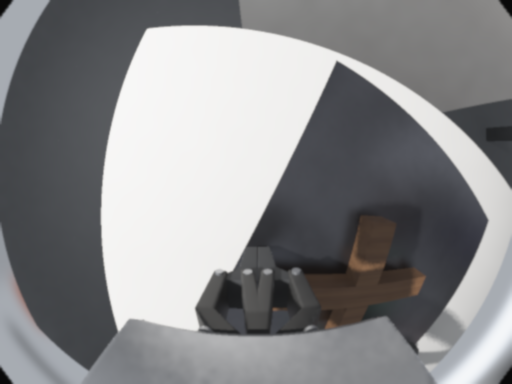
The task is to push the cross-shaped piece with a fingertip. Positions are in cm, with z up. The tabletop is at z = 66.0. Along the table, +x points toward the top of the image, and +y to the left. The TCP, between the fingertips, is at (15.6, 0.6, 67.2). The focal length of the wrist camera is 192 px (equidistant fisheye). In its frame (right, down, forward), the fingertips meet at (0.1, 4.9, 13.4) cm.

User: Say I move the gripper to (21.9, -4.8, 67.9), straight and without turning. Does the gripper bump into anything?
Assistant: No
